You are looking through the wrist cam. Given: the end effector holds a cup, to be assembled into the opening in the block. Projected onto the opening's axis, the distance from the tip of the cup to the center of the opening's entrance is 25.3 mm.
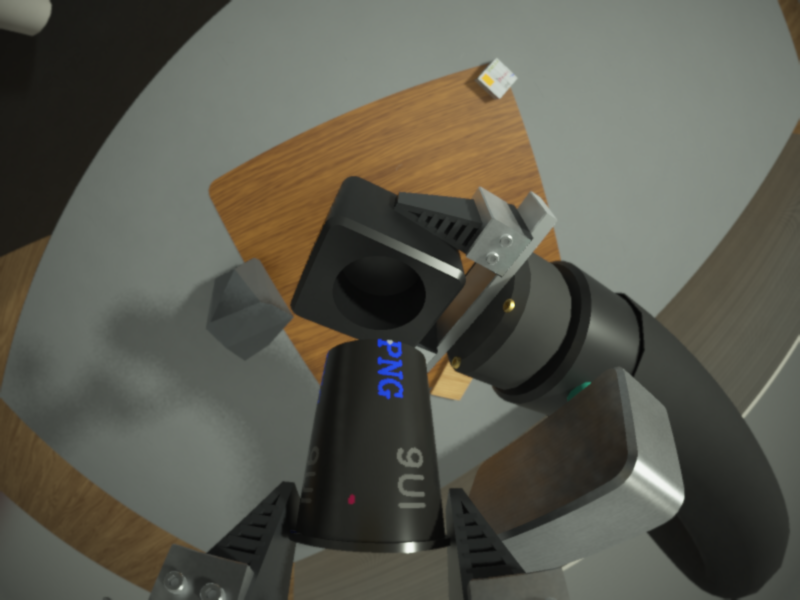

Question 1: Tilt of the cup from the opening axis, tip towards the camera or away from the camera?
Towards
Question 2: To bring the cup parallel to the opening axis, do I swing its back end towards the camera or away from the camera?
Towards
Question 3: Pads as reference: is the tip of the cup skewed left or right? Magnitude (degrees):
0°
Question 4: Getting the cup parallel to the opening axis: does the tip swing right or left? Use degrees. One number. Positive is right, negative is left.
2
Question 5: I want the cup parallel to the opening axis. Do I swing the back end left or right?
Left
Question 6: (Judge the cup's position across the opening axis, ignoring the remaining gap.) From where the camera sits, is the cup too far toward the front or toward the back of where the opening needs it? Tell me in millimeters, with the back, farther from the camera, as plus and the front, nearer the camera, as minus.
+3.6 mm
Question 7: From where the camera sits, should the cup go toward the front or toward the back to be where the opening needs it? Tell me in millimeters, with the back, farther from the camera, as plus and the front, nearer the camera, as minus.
-3.6 mm
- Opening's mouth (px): (379, 296)
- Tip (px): (375, 361)
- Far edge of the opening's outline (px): (376, 329)
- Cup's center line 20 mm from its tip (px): (373, 431)
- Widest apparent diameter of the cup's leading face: 99 px
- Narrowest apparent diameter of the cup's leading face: 40 px
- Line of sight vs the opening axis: 38°
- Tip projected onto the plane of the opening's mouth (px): (380, 304)
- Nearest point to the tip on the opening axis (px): (373, 353)
